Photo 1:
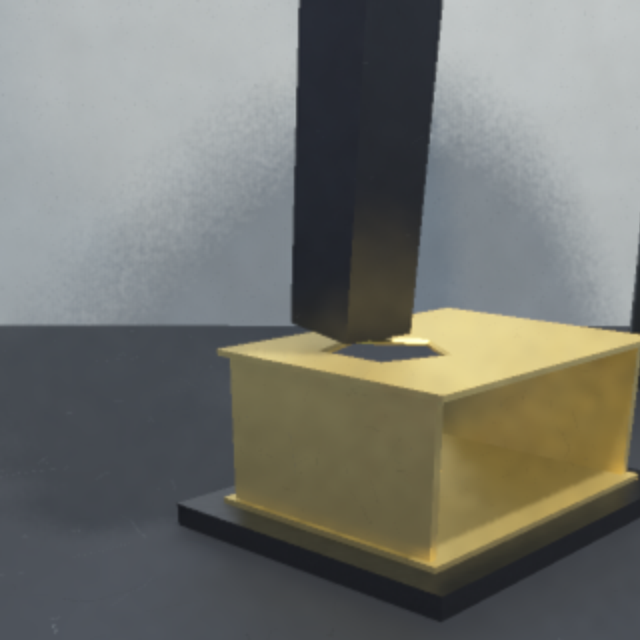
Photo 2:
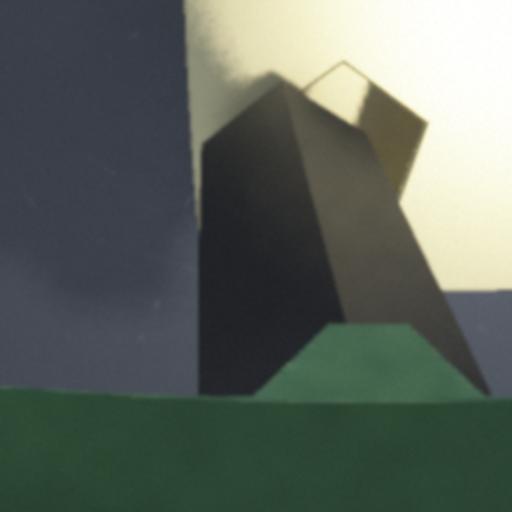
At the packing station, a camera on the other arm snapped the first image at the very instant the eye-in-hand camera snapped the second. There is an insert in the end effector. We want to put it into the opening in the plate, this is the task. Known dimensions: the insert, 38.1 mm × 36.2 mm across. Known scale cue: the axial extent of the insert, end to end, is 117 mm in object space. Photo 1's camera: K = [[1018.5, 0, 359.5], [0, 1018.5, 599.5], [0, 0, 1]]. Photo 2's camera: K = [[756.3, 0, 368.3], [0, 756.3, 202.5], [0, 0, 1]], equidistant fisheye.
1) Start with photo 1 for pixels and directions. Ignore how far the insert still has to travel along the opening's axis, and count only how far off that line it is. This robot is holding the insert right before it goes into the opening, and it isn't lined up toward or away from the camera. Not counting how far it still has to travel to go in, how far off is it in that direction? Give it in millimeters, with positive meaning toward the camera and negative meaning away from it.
-7.9 mm

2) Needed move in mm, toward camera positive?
7.9 mm

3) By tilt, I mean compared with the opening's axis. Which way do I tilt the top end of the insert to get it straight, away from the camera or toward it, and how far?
Away from the camera, 11 degrees

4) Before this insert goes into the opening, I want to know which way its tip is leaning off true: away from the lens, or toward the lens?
Away from the lens

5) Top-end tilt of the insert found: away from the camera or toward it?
The top end is tilted 11° toward the camera.

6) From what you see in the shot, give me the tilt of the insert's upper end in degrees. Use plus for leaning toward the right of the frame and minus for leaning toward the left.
3°

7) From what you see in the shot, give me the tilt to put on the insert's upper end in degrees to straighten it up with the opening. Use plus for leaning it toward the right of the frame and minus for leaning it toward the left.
-3°

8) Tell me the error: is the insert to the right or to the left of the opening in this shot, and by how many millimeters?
To the left, 10.9 millimeters

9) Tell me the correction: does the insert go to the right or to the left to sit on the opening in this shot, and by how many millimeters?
To the right, 10.9 millimeters
